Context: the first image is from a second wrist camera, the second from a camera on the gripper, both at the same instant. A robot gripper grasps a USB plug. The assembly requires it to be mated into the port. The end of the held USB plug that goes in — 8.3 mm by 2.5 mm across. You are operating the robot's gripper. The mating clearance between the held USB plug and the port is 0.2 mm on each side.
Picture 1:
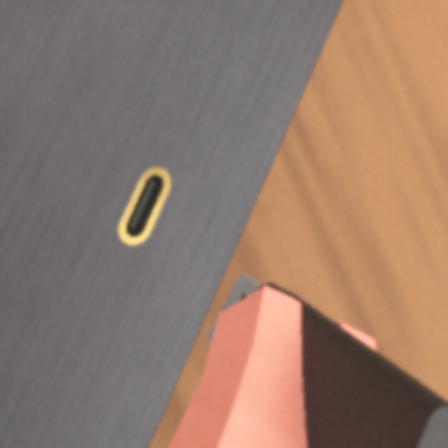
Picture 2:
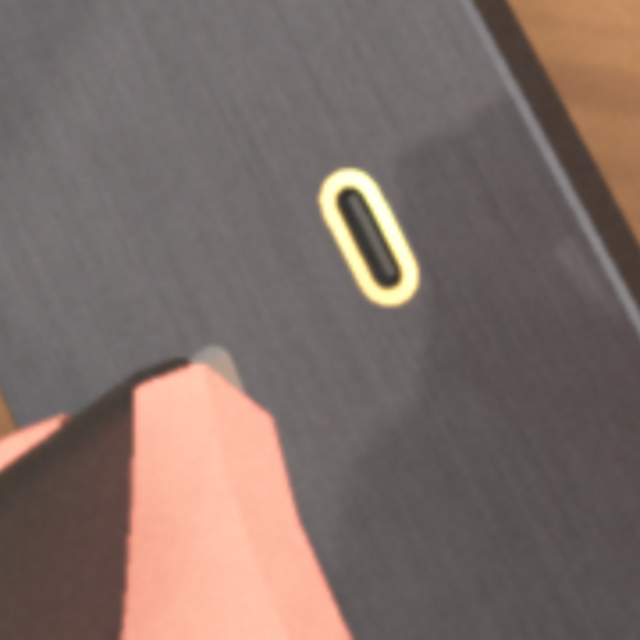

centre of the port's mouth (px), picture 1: (144, 205)
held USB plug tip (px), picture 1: (230, 309)
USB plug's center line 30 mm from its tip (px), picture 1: (374, 425)
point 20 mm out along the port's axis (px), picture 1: (211, 253)
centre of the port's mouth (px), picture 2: (368, 237)
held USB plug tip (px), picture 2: (234, 407)
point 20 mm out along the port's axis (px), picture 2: (281, 305)
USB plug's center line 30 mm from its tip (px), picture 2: (11, 592)
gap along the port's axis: 30 mm
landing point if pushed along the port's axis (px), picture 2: (375, 286)
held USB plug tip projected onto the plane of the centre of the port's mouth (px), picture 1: (125, 227)
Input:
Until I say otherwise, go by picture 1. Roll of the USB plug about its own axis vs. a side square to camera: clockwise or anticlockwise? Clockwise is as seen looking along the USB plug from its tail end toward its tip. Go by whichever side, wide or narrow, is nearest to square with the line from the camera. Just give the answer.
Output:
anticlockwise
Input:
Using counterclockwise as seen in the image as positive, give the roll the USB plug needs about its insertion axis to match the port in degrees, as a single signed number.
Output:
4.2
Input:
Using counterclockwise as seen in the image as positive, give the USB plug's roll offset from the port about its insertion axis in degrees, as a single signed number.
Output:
-4.2
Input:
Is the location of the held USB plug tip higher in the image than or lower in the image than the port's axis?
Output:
lower
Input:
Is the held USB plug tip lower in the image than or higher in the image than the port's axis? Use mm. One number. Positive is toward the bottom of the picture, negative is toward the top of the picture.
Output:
2
